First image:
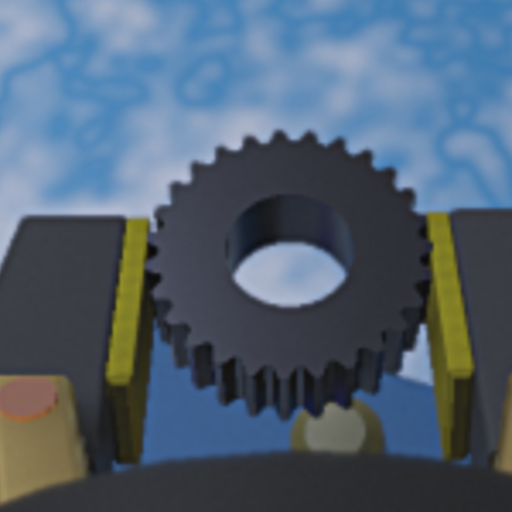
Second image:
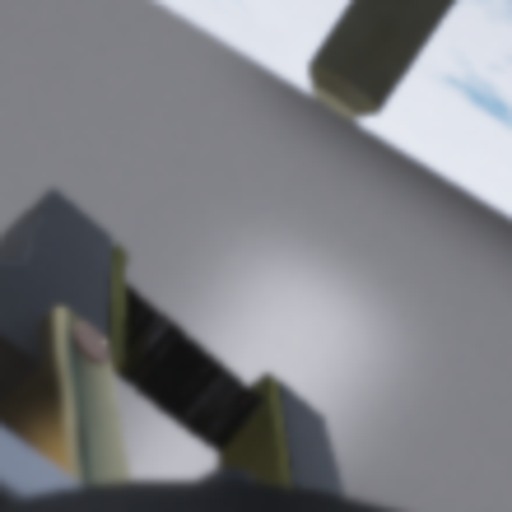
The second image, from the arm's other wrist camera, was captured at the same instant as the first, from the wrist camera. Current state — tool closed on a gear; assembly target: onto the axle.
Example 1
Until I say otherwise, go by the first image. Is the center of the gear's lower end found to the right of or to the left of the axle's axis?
left
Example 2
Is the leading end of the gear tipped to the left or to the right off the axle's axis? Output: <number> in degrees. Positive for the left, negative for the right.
6.5
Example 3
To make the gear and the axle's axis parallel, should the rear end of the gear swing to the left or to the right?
left
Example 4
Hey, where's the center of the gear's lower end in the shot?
x=290, y=295
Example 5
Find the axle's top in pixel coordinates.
x=335, y=431
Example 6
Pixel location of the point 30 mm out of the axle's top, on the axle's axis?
x=304, y=307
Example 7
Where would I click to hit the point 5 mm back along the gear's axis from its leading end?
x=289, y=269
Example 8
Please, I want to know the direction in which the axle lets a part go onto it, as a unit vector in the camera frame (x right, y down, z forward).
[0.11, 0.46, 0.88]
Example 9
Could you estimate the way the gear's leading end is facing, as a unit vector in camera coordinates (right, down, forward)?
[0.00, 0.47, 0.88]
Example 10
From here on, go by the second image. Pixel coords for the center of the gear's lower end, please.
x=188, y=333
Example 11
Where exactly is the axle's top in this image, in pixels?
x=333, y=103
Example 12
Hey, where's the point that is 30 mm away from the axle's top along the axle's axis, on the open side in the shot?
x=194, y=310
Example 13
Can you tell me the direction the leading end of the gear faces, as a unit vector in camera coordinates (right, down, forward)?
[0.64, -0.76, -0.04]
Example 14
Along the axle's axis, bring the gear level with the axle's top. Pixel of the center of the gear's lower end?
x=339, y=108
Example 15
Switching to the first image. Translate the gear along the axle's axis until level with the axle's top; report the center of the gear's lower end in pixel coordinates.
x=326, y=433
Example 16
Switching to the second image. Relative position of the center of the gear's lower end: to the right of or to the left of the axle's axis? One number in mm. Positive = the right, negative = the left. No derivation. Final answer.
0.9
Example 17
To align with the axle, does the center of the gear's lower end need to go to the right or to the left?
left
